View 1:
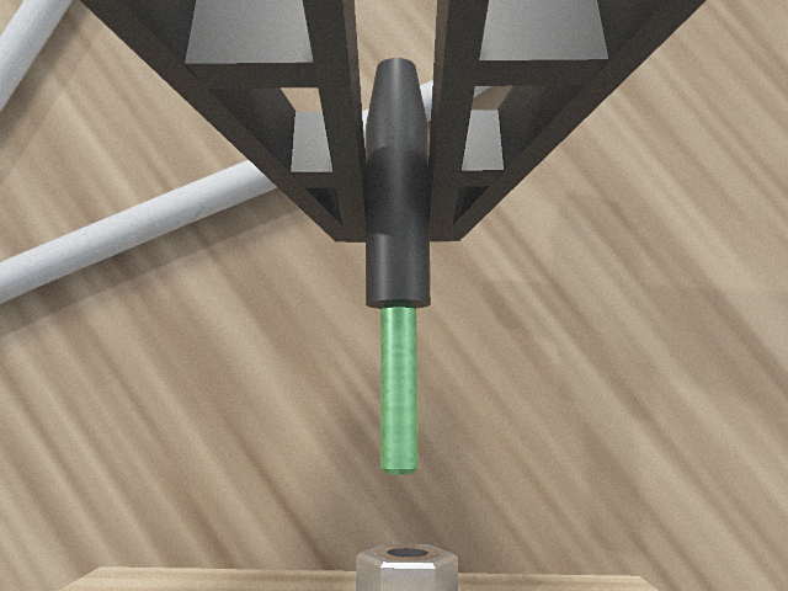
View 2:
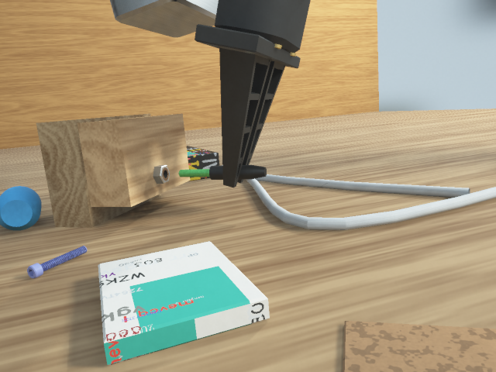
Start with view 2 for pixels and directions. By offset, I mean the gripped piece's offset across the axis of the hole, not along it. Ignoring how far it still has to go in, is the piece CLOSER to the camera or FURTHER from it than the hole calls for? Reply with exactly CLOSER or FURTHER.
FURTHER

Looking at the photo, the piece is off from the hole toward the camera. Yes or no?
No
